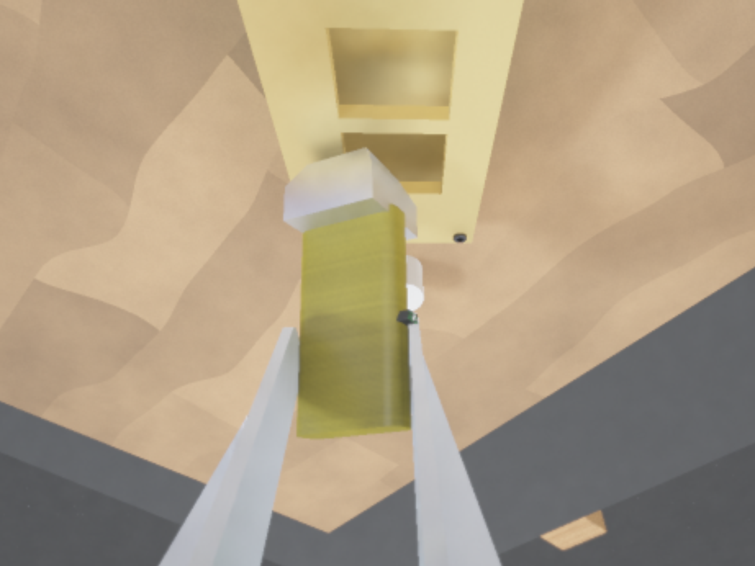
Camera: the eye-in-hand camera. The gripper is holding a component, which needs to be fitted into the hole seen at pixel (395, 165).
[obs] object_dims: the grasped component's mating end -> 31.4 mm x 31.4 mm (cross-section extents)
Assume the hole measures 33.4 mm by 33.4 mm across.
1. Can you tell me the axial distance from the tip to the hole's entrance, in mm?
2.3
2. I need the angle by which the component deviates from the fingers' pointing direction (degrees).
45.0
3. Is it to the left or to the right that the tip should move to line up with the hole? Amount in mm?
13.9 mm right
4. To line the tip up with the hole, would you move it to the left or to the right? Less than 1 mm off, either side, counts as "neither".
Right
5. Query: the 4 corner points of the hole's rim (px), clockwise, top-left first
(340,132), (447,134), (441,194), (349,193)
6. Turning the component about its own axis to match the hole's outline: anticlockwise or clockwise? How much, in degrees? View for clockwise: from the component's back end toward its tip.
26.2 deg clockwise
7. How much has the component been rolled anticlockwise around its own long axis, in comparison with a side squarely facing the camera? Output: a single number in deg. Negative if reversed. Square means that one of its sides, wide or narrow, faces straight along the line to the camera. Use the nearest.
30.6
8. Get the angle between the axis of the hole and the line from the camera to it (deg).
53.6
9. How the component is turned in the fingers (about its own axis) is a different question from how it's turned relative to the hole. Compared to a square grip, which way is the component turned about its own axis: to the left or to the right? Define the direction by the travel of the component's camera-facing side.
Left
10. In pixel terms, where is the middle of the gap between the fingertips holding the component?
(354,343)
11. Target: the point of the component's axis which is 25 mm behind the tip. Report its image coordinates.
(353,240)
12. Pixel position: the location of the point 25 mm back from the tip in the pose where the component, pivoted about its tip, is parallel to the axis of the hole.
(350,237)
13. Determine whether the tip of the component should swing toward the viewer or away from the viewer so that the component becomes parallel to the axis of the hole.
Away
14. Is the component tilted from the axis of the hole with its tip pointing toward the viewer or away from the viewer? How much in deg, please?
4.6 deg toward
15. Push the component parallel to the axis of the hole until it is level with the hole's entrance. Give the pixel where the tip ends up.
(353,167)
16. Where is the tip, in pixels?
(353,172)
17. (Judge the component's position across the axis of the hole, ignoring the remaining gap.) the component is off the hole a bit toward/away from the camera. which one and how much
away, 1.7 mm
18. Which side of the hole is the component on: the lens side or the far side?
the far side
